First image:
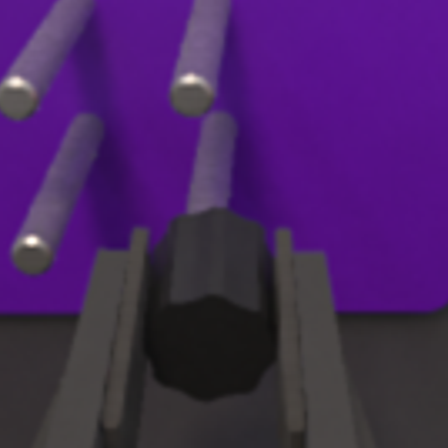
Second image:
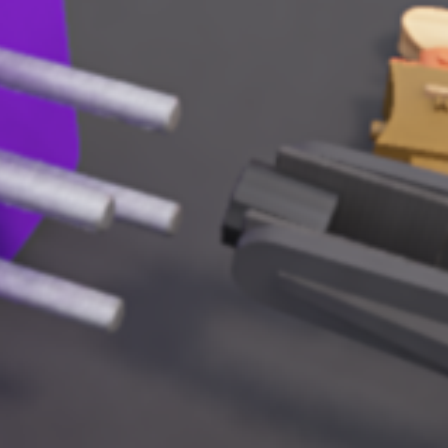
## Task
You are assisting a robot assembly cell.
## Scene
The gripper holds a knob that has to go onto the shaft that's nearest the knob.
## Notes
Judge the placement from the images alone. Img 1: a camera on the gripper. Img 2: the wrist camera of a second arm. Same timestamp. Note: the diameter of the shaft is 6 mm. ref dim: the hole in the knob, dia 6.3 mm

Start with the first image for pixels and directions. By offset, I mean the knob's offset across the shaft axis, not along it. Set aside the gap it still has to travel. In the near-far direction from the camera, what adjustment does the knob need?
Move it farther from the camera.
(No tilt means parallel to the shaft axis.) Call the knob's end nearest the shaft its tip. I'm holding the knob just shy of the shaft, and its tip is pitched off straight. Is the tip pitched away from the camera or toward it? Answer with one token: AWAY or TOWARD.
TOWARD
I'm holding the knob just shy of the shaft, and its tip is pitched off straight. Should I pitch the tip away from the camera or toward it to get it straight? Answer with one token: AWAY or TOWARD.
AWAY
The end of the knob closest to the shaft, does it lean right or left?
It leans left.
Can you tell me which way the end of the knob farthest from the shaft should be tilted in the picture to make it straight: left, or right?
Left
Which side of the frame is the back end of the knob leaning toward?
Right
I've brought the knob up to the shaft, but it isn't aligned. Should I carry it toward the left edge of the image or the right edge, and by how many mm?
The left edge, 1.8 mm
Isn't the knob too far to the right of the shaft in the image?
Yes
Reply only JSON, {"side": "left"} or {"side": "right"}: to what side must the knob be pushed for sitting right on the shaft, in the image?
{"side": "left"}
